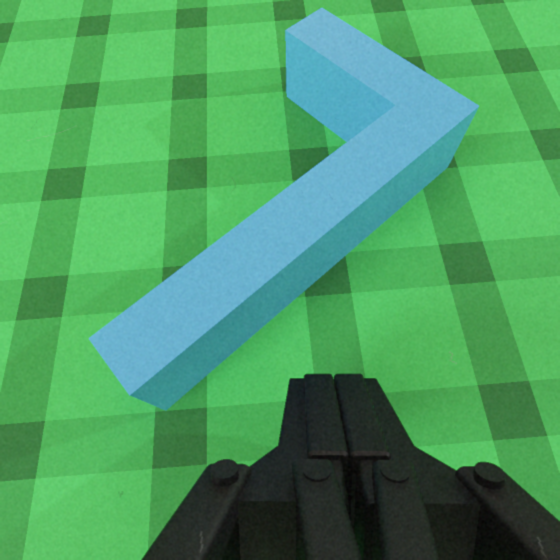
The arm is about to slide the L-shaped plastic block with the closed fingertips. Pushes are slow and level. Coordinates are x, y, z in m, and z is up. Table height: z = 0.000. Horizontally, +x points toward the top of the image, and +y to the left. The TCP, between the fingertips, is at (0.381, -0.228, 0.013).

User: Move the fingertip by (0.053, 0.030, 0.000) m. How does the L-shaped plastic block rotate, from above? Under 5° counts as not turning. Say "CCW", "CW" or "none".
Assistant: CW

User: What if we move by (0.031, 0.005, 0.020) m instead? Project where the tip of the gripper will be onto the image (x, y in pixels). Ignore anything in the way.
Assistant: (313, 269)

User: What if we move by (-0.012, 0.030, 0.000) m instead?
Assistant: (213, 464)

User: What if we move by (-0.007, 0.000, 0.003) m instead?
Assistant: (334, 440)
